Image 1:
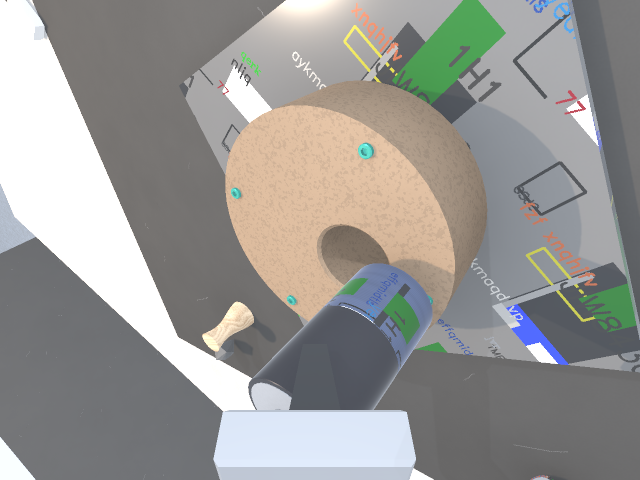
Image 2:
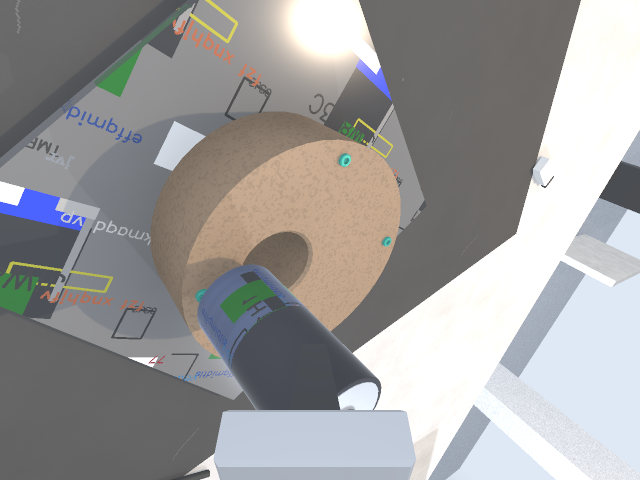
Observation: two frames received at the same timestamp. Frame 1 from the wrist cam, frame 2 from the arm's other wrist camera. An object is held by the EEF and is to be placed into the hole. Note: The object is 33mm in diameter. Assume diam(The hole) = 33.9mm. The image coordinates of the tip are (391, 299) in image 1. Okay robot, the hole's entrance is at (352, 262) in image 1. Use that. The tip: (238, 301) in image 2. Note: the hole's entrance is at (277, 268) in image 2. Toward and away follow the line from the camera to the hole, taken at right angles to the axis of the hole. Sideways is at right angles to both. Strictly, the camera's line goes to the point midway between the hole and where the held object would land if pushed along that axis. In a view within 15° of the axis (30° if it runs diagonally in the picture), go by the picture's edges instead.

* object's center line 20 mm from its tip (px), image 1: (364, 332)
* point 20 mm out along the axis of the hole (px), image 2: (303, 295)
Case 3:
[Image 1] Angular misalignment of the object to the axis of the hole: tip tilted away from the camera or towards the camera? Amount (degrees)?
1.2° towards
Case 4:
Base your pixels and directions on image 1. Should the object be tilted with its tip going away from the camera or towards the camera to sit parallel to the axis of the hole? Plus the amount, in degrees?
1.2° away
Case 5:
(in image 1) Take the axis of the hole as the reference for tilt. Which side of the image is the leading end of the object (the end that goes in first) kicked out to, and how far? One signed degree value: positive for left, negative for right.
-1.9°
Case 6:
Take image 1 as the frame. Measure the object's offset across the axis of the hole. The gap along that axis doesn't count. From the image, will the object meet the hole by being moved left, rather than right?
Yes
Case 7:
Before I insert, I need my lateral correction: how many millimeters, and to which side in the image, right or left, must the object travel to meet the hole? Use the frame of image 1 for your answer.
21.4 mm, left
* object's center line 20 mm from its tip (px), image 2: (265, 333)
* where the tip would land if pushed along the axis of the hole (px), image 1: (401, 285)
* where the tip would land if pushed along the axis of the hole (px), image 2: (227, 287)
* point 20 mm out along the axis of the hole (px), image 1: (326, 289)
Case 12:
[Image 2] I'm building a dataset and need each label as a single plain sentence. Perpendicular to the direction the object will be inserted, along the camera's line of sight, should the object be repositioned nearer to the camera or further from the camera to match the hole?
It should be repositioned further from the camera.
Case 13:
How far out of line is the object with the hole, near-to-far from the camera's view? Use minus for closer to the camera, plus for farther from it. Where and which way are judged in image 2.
-10.3 mm
